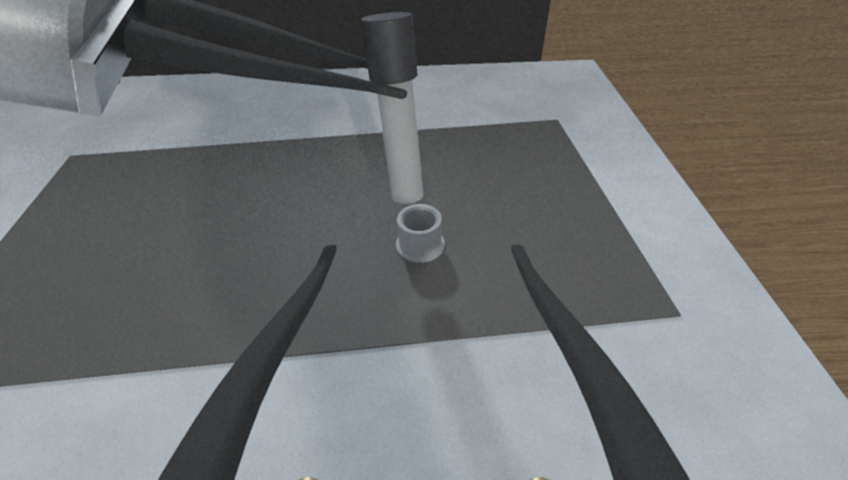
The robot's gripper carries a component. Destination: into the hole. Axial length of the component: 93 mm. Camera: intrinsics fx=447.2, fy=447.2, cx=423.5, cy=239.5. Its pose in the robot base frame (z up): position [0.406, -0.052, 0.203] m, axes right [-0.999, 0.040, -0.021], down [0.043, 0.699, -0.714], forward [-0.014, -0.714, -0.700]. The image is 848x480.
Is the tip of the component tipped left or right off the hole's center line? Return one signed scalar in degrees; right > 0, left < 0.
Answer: +3
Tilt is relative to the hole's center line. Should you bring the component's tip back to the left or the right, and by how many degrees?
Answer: The left, 3°
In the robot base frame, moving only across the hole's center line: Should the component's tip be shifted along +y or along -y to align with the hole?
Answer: -y
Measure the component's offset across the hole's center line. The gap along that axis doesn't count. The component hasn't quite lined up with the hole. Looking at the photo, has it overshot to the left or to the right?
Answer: It has overshot to the left.
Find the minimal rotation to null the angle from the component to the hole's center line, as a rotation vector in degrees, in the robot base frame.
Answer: [-11, -3, 0]
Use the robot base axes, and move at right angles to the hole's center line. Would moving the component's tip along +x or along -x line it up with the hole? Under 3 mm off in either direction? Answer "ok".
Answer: -x
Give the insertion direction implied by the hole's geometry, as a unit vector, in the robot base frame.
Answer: [0.00, 0.00, -1.00]
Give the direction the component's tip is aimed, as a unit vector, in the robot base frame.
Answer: [-0.06, 0.18, -0.98]
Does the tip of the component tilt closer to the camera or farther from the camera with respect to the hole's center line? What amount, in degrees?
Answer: 11 degrees closer
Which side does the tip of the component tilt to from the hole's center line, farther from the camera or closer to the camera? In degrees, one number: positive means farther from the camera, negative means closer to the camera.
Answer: -11
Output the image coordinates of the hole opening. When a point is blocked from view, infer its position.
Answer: [419, 218]
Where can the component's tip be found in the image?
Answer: [407, 195]
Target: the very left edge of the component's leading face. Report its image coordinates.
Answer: [392, 197]
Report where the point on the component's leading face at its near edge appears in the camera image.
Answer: [407, 203]
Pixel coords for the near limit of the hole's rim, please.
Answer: [420, 229]
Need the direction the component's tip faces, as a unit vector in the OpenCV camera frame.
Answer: [0.08, 0.83, 0.56]
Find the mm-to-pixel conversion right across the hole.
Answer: 1.7
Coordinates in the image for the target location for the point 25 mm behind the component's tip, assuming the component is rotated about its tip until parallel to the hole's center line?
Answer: [405, 159]
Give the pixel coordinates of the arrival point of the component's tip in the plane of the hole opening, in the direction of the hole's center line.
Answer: [409, 221]
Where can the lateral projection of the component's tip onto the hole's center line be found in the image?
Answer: [418, 192]
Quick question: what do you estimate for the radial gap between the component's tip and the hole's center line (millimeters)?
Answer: 6.6
